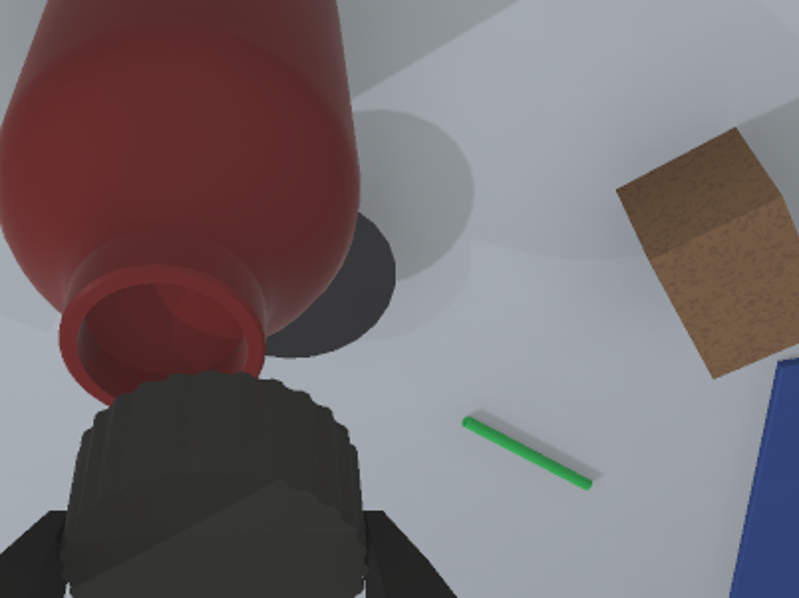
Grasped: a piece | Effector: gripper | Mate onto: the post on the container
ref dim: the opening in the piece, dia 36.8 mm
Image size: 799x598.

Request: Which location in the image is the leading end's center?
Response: [218, 473]
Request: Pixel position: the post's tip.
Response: [162, 351]
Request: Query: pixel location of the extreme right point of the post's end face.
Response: [261, 358]
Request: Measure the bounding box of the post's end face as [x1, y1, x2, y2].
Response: [62, 271, 261, 420]
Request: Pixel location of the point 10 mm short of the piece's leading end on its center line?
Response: [216, 525]
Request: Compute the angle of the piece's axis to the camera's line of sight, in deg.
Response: 49
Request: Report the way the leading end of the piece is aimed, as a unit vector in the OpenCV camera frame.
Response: [0.00, -0.70, 0.71]
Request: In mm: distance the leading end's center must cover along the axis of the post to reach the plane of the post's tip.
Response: 28 mm
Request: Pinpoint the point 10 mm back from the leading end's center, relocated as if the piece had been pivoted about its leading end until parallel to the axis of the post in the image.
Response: [216, 525]
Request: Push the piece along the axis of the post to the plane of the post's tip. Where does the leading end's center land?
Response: [223, 351]
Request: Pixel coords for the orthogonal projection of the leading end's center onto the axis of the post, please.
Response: [149, 472]
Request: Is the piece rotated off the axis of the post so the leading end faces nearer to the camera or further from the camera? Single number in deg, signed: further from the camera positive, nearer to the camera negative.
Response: 0
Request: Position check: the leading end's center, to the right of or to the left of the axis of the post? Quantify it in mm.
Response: 10 mm right
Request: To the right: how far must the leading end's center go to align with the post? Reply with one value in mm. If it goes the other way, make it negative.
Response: -10
